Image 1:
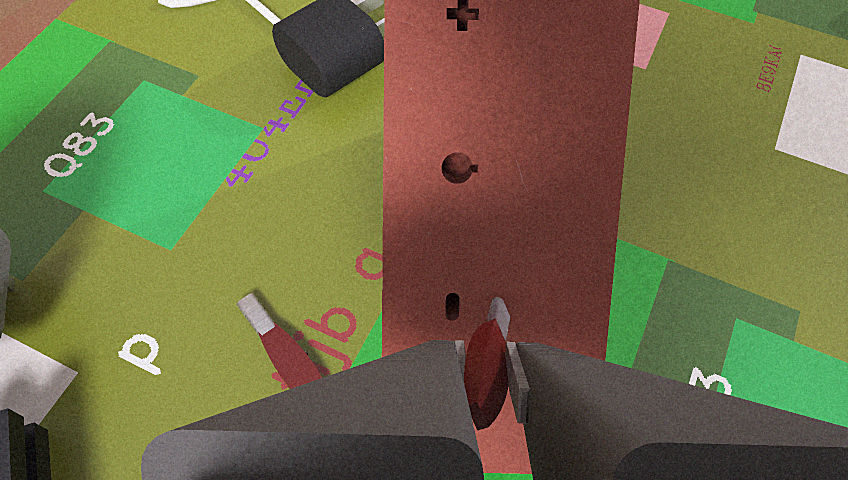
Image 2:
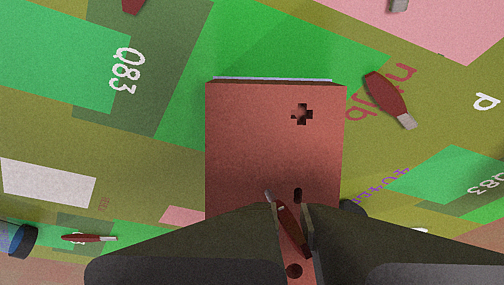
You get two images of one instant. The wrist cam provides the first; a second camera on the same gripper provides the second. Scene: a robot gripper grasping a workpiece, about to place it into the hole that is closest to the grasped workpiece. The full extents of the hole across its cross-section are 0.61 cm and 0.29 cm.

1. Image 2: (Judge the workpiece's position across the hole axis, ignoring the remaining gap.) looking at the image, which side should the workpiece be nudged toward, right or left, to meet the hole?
right
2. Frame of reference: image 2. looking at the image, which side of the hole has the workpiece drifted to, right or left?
left
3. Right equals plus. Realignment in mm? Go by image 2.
9.6 mm
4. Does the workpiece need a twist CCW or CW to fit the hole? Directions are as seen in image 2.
It needs a 25° twist CW.
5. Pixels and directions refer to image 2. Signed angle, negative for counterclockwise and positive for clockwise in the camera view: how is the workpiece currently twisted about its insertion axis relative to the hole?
-25°
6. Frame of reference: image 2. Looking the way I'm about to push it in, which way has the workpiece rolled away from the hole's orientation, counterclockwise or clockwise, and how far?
Counterclockwise, 25°.
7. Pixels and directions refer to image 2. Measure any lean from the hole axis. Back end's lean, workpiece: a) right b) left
a
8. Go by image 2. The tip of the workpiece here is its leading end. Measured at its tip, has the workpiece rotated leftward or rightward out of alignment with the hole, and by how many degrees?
Leftward, 10°
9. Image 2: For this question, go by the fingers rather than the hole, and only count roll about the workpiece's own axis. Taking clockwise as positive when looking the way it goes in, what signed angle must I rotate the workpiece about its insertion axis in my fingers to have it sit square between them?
25°
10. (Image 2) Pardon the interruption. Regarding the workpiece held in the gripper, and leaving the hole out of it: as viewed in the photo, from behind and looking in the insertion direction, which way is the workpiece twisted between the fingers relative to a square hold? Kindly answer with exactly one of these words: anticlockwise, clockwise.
anticlockwise
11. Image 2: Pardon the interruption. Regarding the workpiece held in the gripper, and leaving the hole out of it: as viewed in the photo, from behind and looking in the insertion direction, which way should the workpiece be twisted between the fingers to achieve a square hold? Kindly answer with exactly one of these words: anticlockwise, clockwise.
clockwise
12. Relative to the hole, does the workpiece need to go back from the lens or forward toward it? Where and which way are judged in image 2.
Back from the lens, 2.2 mm.
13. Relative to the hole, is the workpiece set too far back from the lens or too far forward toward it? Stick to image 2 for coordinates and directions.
Too far forward toward the lens, 2.2 mm.
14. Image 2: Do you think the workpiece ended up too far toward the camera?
Yes
